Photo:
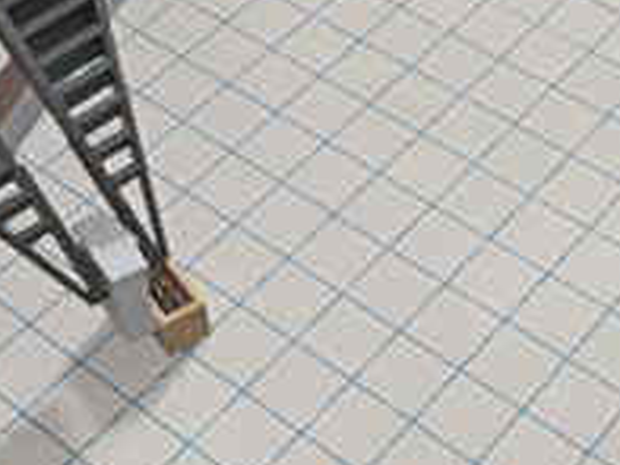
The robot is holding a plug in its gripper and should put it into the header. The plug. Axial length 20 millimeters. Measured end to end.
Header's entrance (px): (161, 283)
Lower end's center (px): (125, 312)
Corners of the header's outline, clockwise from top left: (126, 266), (157, 250), (196, 300), (165, 317)
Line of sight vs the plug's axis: 39.7 degrees
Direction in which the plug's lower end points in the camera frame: [0.04, 0.67, 0.74]
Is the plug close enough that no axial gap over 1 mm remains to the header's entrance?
Yes
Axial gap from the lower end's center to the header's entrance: 0.7 mm
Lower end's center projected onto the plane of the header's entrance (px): (126, 314)
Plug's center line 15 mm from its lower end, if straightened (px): (112, 263)
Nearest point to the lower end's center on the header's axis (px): (160, 280)
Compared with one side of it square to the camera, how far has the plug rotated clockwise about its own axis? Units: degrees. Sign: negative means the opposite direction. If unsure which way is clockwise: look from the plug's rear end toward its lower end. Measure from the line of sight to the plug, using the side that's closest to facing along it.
-16.7
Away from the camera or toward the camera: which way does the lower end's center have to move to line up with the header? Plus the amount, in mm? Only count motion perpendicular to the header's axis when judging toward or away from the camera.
Away, 5.3 mm
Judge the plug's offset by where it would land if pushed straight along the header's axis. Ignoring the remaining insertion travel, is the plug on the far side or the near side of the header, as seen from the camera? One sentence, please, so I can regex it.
It is on the near side.
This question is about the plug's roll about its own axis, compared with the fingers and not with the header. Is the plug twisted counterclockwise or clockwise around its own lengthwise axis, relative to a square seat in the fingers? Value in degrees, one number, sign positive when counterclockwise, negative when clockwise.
-0.1
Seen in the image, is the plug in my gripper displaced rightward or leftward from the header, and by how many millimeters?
Leftward, 7.9 mm
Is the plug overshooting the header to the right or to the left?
left
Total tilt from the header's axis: 1.9 degrees
